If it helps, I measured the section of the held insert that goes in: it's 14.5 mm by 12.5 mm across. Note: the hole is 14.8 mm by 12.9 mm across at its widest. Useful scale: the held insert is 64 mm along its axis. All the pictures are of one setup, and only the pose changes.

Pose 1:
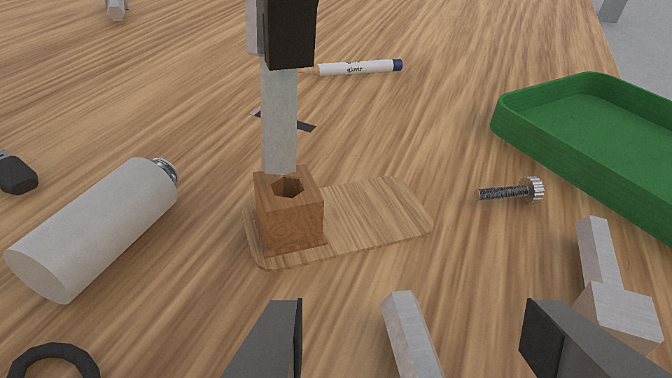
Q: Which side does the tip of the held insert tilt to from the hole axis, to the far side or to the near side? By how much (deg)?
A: Near side, 21°
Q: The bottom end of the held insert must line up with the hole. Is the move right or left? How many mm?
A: Right, 3.3 mm
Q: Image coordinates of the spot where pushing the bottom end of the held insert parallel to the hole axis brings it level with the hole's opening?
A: (279, 185)
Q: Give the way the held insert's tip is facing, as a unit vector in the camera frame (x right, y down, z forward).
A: [-0.05, 0.94, 0.33]

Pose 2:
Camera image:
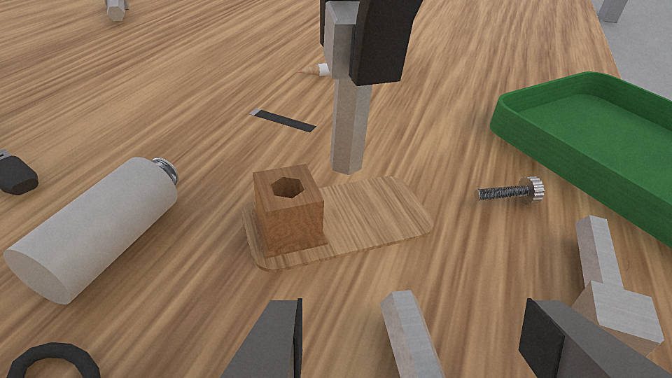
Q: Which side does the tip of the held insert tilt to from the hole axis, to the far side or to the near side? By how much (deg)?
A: Far side, 1°
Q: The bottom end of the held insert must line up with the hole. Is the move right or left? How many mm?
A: Left, 24.4 mm
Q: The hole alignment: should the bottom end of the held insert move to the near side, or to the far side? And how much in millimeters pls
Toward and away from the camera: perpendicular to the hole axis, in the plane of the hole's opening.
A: Near side, 8.3 mm
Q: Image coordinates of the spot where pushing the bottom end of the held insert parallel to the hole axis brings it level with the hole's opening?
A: (344, 176)
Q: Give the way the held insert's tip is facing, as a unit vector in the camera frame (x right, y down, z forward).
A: [-0.06, 0.75, 0.66]

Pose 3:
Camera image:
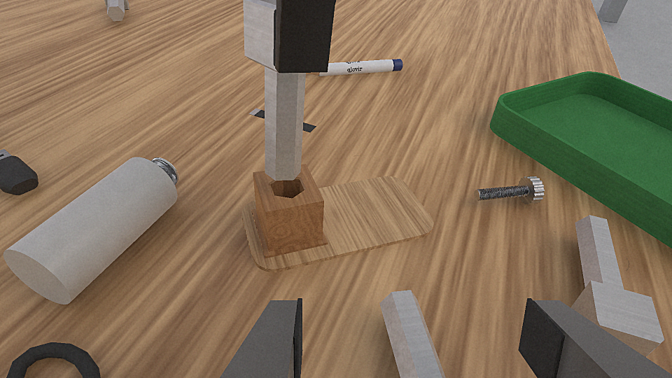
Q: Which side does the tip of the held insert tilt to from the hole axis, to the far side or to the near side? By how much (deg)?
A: Near side, 7°
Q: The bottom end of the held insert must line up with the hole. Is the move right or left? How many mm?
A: Right, 1.6 mm
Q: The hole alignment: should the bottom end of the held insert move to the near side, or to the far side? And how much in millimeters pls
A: Far side, 1.4 mm
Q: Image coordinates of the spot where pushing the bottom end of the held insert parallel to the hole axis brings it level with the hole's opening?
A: (283, 188)
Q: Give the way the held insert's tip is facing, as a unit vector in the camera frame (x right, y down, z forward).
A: [-0.09, 0.84, 0.53]

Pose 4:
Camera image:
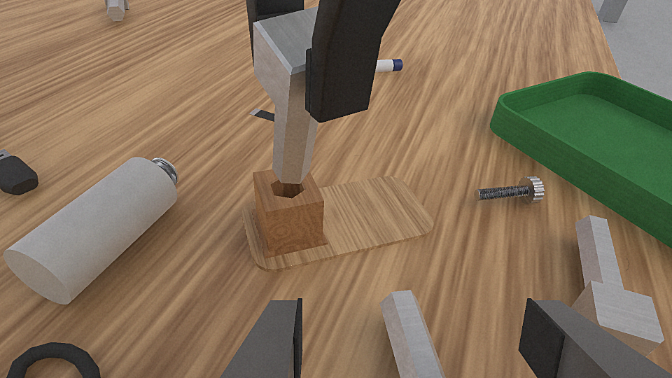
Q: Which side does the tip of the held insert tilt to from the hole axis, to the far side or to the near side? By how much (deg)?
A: Far side, 20°
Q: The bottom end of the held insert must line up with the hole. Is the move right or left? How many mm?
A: Left, 1.6 mm
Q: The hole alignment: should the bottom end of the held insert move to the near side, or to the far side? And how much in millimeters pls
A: Far side, 5.6 mm
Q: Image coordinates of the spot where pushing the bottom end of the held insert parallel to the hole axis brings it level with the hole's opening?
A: (291, 194)
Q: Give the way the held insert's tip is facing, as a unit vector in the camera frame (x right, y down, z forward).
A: [-0.16, 0.51, 0.85]

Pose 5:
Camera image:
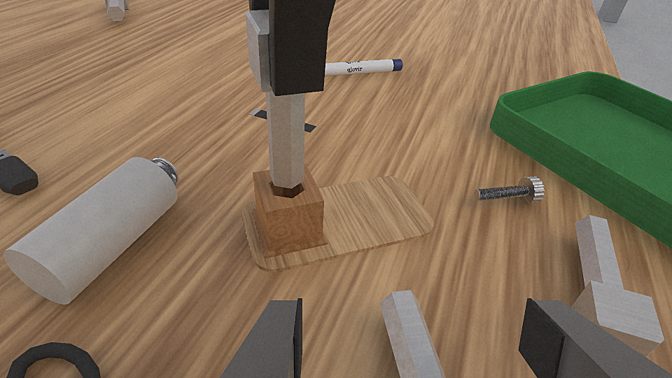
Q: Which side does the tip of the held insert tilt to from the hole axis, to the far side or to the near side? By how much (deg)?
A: 0°
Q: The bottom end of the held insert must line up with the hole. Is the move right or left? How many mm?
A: 0.0 mm
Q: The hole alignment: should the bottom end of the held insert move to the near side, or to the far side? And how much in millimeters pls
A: 0.0 mm
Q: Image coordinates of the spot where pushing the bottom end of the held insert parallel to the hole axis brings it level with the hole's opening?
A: (287, 186)
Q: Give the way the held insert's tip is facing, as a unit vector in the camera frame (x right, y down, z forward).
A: [-0.06, 0.77, 0.64]

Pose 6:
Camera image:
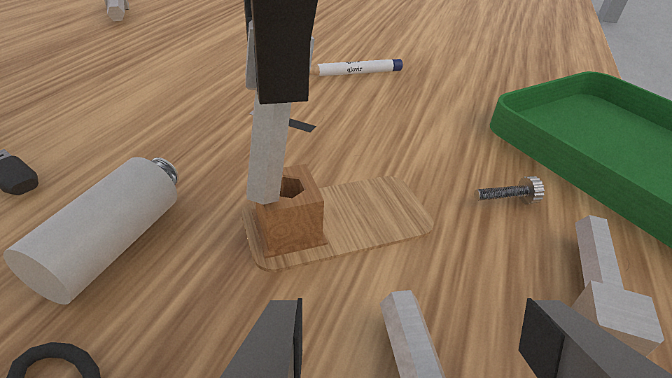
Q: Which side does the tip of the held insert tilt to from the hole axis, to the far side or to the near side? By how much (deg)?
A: Near side, 13°
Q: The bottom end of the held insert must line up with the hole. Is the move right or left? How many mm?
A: Right, 10.2 mm
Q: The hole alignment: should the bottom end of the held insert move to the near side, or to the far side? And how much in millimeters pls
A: Far side, 7.6 mm
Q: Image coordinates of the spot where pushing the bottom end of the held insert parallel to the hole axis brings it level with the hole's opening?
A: (262, 199)
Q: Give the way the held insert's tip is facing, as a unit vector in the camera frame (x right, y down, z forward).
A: [-0.17, 0.89, 0.43]

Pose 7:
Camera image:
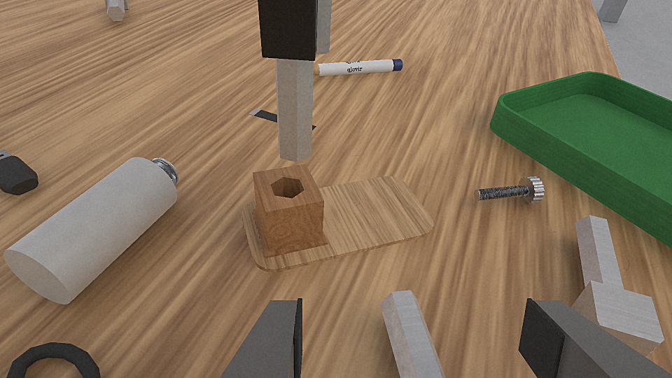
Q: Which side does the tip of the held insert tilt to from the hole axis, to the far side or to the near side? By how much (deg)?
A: 0°
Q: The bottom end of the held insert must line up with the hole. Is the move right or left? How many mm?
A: Left, 3.3 mm
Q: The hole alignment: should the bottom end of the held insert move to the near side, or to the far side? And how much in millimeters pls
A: Near side, 3.7 mm
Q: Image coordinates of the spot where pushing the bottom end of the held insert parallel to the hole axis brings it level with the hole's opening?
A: (295, 180)
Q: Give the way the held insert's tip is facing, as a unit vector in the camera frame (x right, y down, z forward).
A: [-0.06, 0.77, 0.64]

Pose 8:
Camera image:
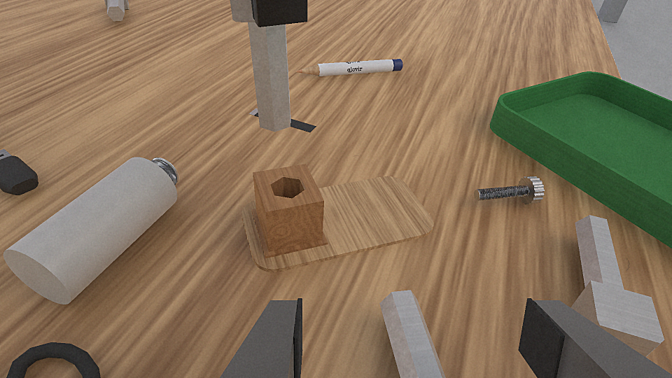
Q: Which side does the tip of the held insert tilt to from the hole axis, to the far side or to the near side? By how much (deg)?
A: Far side, 1°
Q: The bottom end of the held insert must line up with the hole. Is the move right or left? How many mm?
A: Right, 4.0 mm
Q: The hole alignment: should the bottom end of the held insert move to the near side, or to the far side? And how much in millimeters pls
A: Near side, 16.1 mm
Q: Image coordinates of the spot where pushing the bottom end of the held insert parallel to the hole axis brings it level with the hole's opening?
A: (277, 163)
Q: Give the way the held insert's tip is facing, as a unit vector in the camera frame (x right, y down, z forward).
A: [-0.03, 0.75, 0.66]
